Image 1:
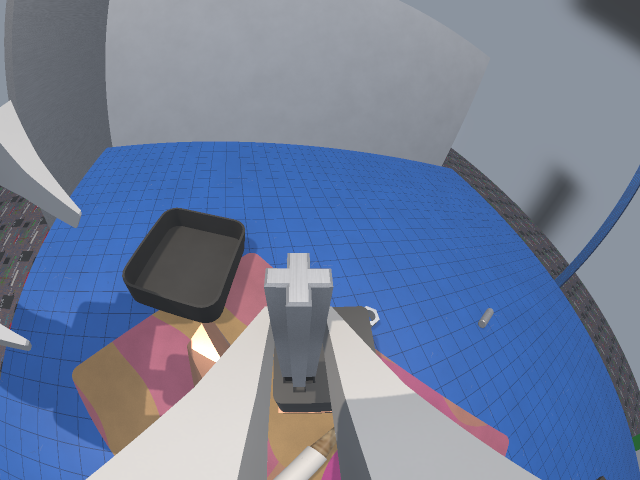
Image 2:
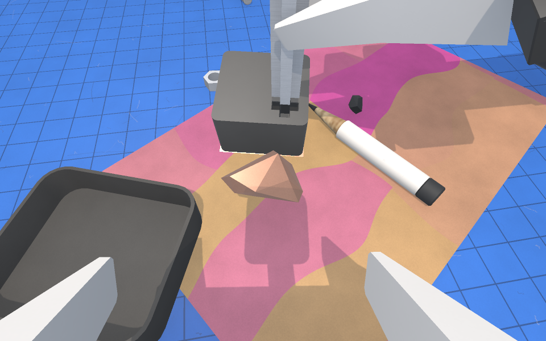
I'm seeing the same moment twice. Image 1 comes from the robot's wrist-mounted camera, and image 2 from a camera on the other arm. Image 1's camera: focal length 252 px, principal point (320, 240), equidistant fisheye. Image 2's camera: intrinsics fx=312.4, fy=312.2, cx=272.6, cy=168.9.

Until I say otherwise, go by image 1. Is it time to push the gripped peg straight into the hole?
Yes. It's lined up and straight, so slide it straight in.
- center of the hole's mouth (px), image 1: (298, 377)
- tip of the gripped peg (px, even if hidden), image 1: (298, 371)
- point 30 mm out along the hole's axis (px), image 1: (298, 363)
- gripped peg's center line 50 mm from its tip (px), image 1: (298, 337)
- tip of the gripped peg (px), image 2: (285, 94)
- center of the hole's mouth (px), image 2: (285, 106)
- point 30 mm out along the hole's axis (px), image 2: (286, 77)
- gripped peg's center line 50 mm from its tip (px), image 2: (288, 35)
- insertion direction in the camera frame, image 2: [0.00, 0.43, 0.90]
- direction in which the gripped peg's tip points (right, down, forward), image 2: [0.01, 0.44, 0.90]
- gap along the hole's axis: 13.3 mm
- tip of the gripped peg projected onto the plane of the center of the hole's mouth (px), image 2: (285, 106)
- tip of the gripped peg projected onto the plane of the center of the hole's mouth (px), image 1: (298, 377)
